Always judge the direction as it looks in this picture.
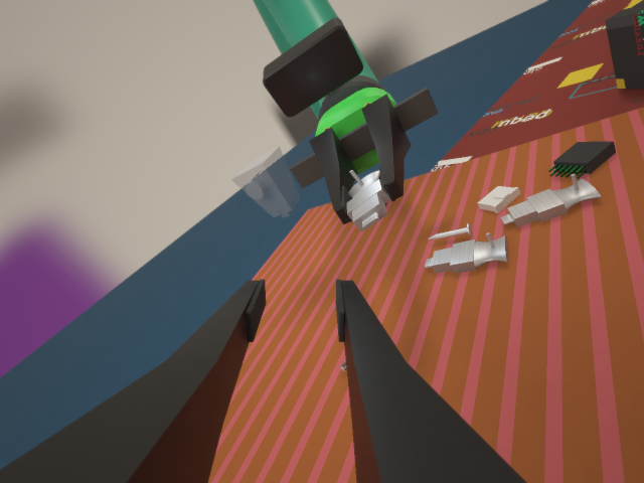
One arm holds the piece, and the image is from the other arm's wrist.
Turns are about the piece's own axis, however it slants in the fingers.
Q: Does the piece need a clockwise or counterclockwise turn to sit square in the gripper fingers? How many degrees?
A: 9° clockwise
